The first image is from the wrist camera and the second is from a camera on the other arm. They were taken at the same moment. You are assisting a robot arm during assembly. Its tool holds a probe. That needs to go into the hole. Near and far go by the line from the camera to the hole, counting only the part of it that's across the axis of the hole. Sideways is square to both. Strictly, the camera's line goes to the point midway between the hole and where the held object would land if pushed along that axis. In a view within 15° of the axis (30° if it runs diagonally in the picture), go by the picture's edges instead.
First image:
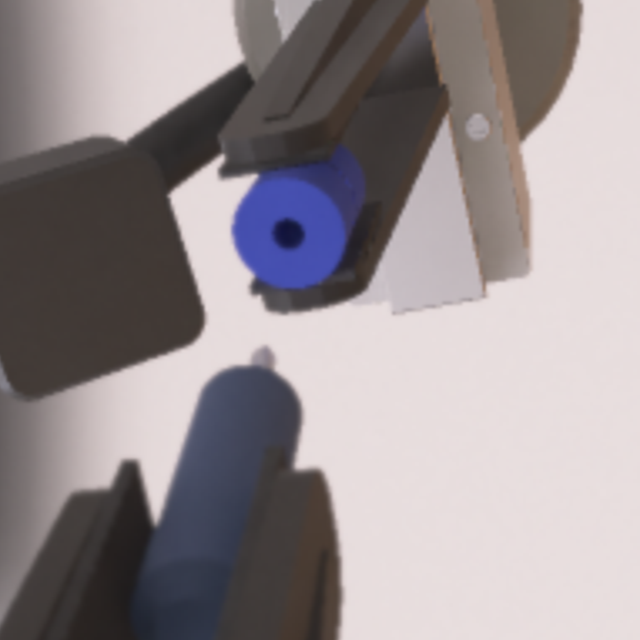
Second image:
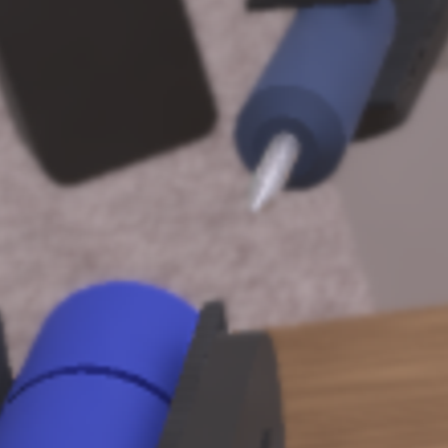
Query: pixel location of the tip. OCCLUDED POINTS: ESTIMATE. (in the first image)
(266, 346)
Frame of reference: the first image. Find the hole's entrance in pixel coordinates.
(288, 234)
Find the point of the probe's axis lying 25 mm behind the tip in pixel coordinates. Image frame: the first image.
(239, 454)
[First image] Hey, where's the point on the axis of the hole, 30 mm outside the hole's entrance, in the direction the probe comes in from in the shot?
(243, 317)
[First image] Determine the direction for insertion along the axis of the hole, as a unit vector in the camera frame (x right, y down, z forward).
[-0.04, -0.41, 0.91]
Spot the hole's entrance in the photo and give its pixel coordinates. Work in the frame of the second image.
(130, 366)
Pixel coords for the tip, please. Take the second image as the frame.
(253, 212)
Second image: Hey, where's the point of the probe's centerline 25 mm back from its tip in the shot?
(305, 105)
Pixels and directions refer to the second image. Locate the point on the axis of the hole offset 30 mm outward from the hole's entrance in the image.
(198, 181)
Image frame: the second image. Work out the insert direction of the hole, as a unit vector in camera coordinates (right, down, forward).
[0.03, 0.48, -0.88]
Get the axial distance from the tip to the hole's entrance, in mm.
23.7
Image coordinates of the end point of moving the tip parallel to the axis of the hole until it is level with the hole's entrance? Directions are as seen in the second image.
(208, 363)
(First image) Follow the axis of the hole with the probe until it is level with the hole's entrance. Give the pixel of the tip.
(299, 277)
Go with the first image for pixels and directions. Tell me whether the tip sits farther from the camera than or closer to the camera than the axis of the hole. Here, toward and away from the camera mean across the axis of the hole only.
Farther
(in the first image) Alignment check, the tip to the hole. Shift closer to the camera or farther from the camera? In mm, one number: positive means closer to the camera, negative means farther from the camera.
3.8
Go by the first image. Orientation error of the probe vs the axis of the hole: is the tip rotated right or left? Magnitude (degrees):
4° left
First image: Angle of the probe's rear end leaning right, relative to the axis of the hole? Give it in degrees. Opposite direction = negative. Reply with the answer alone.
4
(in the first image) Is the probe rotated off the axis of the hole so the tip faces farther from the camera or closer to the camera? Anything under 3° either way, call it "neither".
neither
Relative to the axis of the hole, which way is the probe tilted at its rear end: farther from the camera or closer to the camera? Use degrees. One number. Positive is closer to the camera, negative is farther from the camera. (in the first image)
-1
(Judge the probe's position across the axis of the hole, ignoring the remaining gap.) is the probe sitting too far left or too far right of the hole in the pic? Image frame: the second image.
too far right
